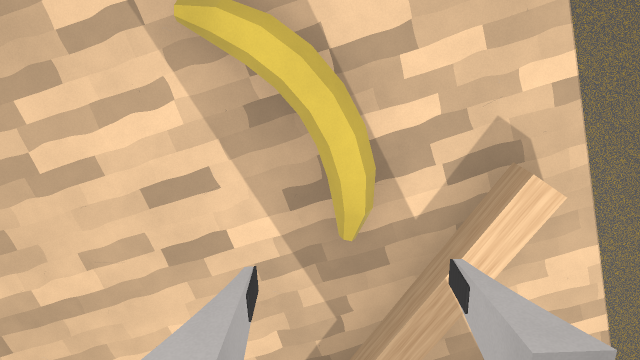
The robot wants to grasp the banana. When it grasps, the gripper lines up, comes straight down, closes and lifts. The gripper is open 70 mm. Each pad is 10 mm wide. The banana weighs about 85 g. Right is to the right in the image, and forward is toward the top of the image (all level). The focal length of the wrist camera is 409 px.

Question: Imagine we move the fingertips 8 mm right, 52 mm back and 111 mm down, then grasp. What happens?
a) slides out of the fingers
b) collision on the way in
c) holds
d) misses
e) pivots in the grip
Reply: d

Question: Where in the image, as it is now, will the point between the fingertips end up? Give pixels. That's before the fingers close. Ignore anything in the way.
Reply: (349, 254)

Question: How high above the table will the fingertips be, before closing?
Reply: 11 mm

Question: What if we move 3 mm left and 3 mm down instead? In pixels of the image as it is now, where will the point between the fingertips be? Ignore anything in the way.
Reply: (345, 270)

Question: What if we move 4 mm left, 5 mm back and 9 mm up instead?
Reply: (344, 299)

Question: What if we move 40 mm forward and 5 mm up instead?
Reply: (357, 173)

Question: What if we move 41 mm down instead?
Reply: (345, 226)
